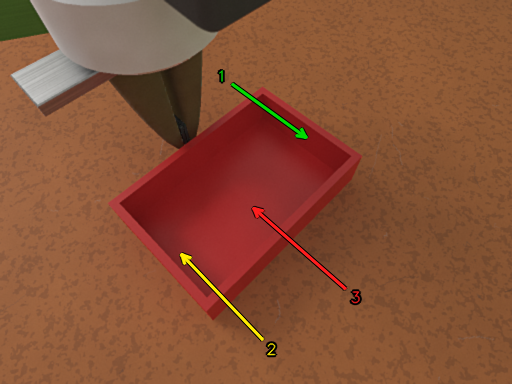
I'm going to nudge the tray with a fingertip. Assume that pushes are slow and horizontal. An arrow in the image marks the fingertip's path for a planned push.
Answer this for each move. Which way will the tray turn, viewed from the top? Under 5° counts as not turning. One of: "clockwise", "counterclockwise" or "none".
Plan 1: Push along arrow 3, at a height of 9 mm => none
